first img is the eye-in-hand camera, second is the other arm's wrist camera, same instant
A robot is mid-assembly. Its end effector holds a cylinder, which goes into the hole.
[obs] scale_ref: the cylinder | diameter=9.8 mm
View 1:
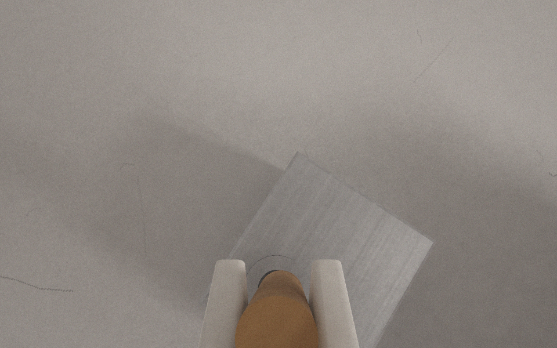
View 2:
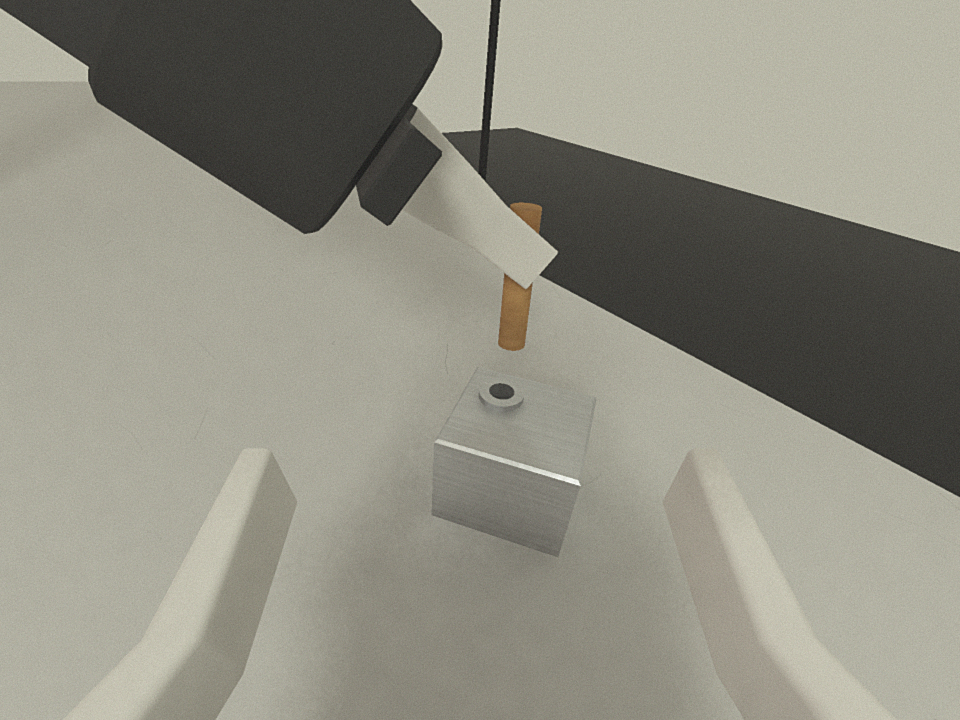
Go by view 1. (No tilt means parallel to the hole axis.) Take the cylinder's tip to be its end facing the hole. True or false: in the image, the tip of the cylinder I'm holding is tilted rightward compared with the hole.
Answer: True
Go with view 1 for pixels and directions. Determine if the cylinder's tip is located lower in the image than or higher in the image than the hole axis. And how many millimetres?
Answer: 1 mm higher
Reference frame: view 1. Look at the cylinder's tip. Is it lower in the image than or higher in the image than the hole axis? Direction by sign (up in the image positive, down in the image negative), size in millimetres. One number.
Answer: +1
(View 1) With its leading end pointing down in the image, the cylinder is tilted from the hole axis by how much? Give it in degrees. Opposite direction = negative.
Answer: -0.2
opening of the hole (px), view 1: (276, 288)
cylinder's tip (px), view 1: (281, 292)
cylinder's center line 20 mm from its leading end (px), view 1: (279, 305)
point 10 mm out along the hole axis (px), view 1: (278, 292)
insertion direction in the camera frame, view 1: [-0.05, 0.15, 0.99]
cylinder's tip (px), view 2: (511, 343)
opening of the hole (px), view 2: (501, 391)
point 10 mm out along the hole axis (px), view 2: (504, 370)
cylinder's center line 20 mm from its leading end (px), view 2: (516, 292)
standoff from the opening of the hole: 22 mm
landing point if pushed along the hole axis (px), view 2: (504, 390)
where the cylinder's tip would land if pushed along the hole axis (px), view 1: (276, 284)
